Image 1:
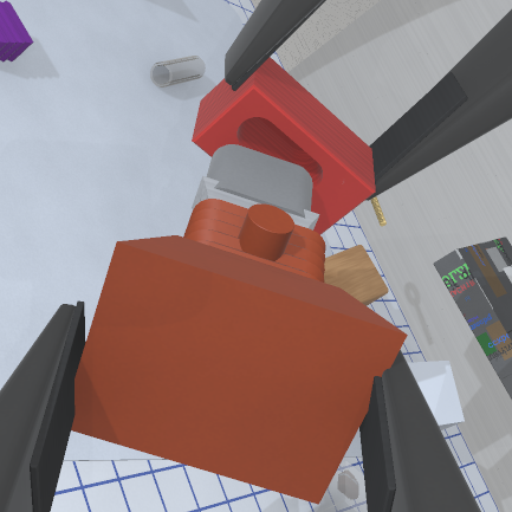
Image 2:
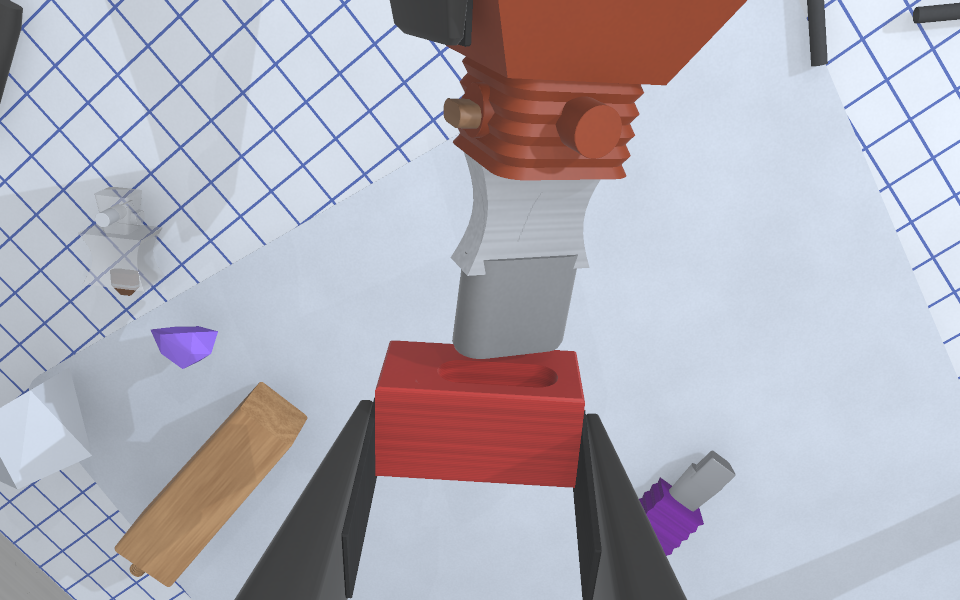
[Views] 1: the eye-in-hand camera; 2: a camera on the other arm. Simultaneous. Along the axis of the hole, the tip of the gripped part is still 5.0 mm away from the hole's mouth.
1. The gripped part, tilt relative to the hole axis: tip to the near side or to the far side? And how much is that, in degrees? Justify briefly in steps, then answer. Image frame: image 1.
Tip at [262, 170]
50 mm back along its center line: [242, 288]
If it were straight, that would be at [249, 304]
The difference has a component of 14.5 px to the near side
At about 3.83 px/mm, that's 14.5 / 3.83 = 3.8 mm
Its rear end leans asin(3.8 / 50) = 4° that way, so its tip points to the far side
So: Far side, 4°

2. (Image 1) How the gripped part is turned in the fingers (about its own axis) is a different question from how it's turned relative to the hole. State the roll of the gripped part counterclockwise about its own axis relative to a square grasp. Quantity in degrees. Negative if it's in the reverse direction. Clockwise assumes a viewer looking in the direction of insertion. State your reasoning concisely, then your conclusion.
Across its tip, its midline runs from [215, 155] to [308, 186]
Square in the fingers, that would run from [213, 165] to [311, 176]
So it's rolled about 14° clockwise
So: -14

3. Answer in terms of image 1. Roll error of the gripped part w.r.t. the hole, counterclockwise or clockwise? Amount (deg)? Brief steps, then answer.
Across its tip, its midline runs from [215, 155] to [308, 186]
Matched to the hole, that would run from [226, 139] to [296, 202]
So it's rolled about 26° counterclockwise
So: Counterclockwise, 26°

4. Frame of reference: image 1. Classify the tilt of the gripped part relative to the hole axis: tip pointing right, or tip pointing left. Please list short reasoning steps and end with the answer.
Tip at [262, 170]
50 mm back along its center line: [242, 288]
If it were straight, that would be at [249, 304]
The difference has a component of 8.8 px left
At about 4.99 px/mm, that's 8.8 / 4.99 = 1.8 mm
Its rear end leans asin(1.8 / 50) = 2° that way, so its tip points right
So: Right

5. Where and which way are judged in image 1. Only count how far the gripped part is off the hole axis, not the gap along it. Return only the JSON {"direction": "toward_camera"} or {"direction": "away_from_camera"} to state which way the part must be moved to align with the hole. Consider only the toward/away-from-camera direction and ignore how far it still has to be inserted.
{"direction": "toward_camera"}

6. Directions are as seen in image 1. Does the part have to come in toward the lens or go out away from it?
in
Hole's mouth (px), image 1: [280, 154]
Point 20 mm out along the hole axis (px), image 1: [277, 200]
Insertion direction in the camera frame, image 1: [0.04, -0.55, 0.83]
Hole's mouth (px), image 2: [497, 373]
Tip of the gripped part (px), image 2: [507, 344]
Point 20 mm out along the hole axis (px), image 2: [503, 287]
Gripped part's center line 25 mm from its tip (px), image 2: [525, 237]
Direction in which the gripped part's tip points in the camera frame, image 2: [-0.13, 0.89, 0.43]
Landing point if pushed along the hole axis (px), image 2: [506, 364]
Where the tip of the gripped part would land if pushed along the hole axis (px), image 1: [263, 160]
